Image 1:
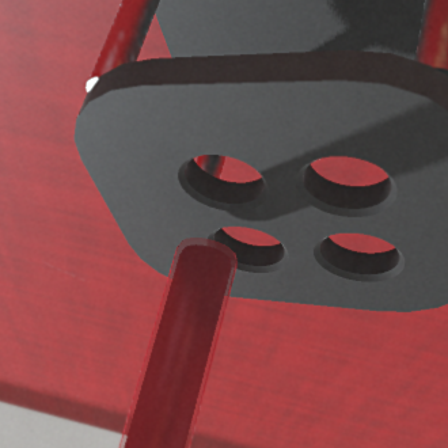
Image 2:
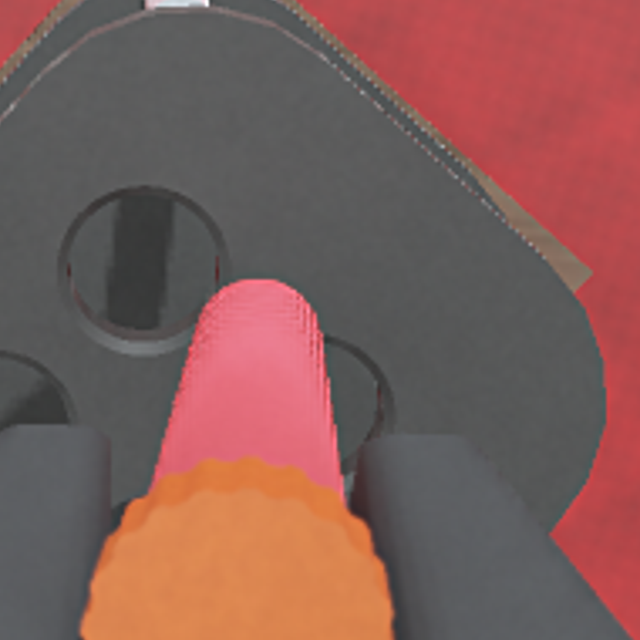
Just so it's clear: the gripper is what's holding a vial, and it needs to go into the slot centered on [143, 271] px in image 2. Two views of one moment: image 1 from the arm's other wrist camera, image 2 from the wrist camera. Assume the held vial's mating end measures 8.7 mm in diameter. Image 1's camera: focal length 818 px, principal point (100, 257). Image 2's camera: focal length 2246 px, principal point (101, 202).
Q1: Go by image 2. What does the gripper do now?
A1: Swing the vial's back end 4° right and 6° down in the image, pivoting on its leading end. Move the vial 7.8 mm left and 3.6 mm up in the image. Then push it straight in.

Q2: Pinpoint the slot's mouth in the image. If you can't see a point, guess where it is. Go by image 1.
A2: (247, 250)

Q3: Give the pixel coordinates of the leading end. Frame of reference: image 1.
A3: (208, 250)

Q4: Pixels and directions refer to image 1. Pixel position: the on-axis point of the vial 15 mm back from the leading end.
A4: (180, 350)

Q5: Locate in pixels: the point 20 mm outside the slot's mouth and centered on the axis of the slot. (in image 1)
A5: (215, 371)

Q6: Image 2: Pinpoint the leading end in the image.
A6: (257, 340)

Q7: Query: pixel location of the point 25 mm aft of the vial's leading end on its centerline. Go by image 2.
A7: (253, 399)

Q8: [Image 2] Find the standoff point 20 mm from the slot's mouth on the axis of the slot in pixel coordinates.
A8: (145, 340)

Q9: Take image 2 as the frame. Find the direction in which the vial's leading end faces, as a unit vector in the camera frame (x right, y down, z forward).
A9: [0.08, -0.08, 0.99]

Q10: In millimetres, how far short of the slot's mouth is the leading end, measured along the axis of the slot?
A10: 5.7 mm

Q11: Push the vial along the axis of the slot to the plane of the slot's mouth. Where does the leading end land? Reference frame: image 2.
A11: (253, 320)

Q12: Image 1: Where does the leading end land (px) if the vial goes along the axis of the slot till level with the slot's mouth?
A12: (217, 217)
